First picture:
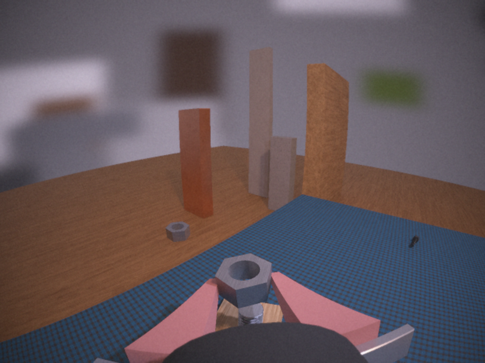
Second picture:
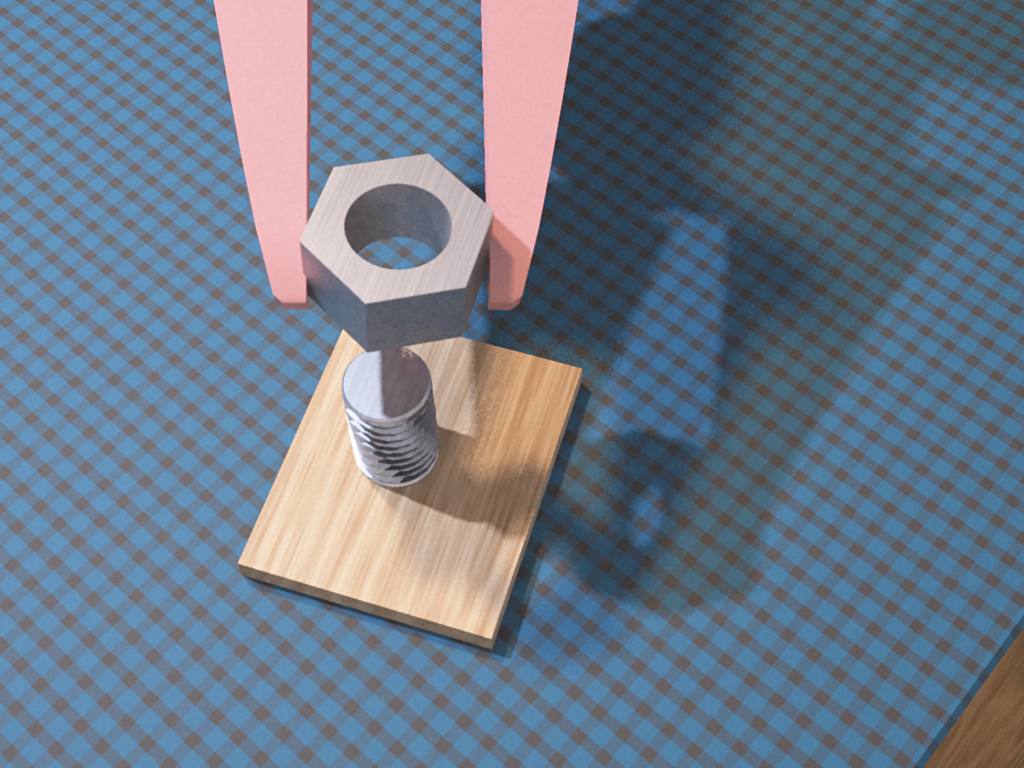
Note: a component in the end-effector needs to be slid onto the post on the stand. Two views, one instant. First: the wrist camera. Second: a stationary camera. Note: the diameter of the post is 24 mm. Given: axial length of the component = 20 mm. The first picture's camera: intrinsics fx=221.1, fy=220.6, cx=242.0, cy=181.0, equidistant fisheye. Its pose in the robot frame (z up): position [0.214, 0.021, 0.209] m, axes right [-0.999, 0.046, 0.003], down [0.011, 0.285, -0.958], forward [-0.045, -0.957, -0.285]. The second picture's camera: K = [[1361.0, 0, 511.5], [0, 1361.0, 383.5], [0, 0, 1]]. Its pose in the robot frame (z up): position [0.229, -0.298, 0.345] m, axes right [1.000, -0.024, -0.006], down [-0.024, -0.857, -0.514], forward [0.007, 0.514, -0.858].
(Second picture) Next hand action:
Tilt the component's back end 4° left, pivoting on its leading end. Move the component 6.7 mm left and 6.7 mm closer to the camera. Then guide it straight on.
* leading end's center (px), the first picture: [245, 288]
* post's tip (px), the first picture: [251, 308]
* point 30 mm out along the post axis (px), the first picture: [251, 286]
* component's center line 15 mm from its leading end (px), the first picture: [244, 275]
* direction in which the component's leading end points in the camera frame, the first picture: [0.07, 0.96, 0.29]
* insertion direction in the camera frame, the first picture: [0.00, 0.96, 0.29]
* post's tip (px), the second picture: [386, 381]
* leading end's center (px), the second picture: [398, 278]
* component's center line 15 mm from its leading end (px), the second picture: [398, 240]
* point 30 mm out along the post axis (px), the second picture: [375, 316]
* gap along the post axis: 34.7 mm
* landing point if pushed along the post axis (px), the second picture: [408, 356]
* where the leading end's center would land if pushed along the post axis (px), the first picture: [245, 314]
